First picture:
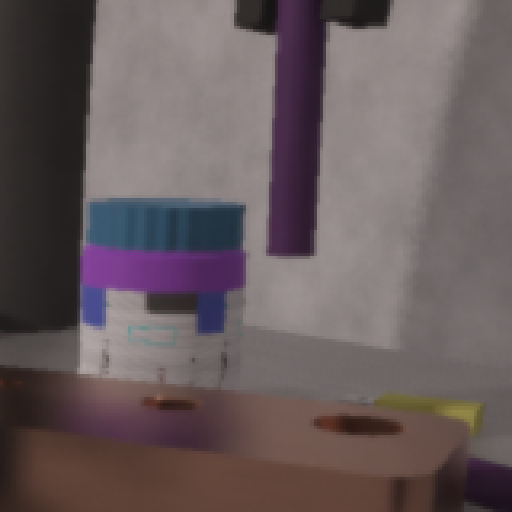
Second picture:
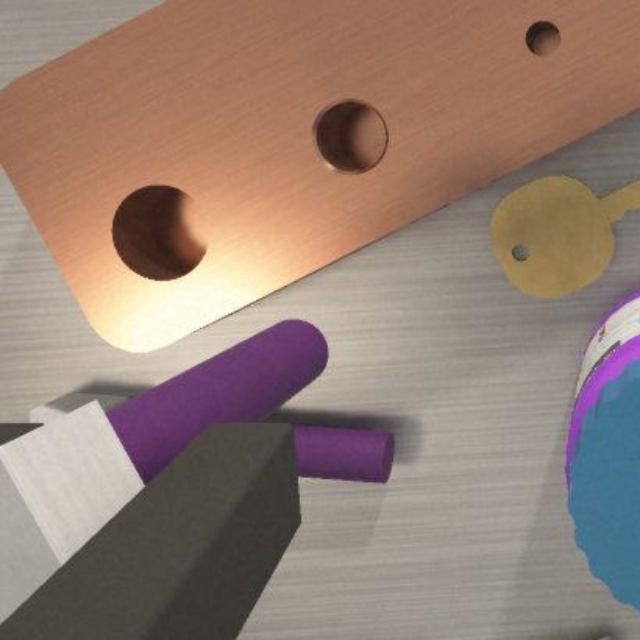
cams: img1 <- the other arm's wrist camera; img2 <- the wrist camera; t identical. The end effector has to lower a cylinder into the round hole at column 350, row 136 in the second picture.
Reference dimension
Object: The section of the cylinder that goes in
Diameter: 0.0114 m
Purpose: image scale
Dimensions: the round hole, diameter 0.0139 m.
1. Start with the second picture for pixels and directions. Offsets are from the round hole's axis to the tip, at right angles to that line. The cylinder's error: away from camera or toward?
Away from the camera.

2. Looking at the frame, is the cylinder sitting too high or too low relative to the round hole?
Too low

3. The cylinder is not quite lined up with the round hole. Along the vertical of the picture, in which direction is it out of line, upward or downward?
Downward
